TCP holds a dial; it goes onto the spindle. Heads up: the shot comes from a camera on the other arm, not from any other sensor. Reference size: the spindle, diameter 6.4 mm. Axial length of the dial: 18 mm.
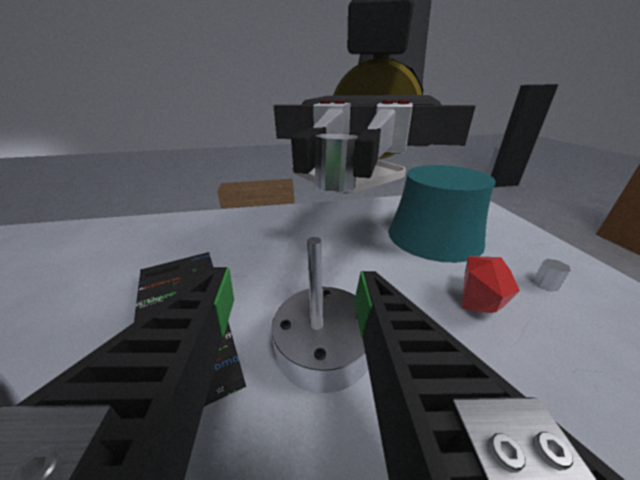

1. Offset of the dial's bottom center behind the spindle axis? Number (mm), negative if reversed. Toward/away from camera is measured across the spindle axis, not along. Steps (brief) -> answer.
Bottom at (334, 186), spindle at (314, 240)
Gap along the axis ≈ 24.0 mm
Pushed straight on, it lands at (334, 239)
Its miss has a component of 1.2 px away from the viewer
Scale that way ≈ 1.2 px/mm
Offset = 1.2 / 1.2 = 1.0 mm
=> 1.0

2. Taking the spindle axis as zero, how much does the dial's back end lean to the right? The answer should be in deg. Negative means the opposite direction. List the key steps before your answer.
Bottom at (334, 186)
10 mm back along its center line: (336, 159)
If it were straight, that would be at (335, 160)
The difference has a component of 1.2 px to the right
At about 2.72 px/mm, that's 1.2 / 2.72 = 0.4 mm
Its back end leans asin(0.4 / 10) = 2° that way, so its bottom points to the left
=> 2

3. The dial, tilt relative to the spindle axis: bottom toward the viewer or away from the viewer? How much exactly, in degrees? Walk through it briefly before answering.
If it were straight, the dial would be seen about 70° from end-on
It's seen about 73° from end-on
Its back end leans 73 - 70 = 3° away from the viewer, so its bottom points toward the viewer
=> toward, 3°

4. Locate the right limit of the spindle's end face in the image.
(321, 240)

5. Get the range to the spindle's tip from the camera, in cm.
11.2 cm

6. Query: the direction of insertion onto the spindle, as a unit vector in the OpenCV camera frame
[0.02, 0.85, 0.52]

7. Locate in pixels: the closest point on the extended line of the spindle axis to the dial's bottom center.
(312, 187)

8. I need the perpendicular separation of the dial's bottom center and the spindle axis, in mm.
8.8 mm
